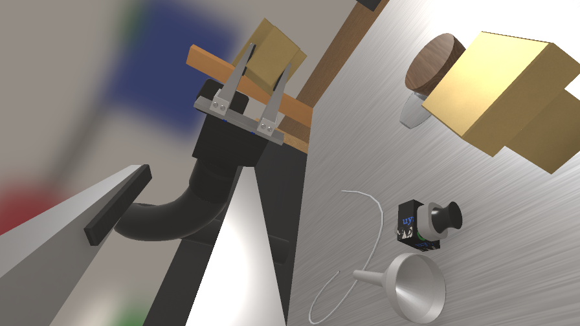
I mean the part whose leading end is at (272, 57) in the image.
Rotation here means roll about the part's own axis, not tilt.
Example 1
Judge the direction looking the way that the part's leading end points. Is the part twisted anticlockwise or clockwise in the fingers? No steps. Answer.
Anticlockwise
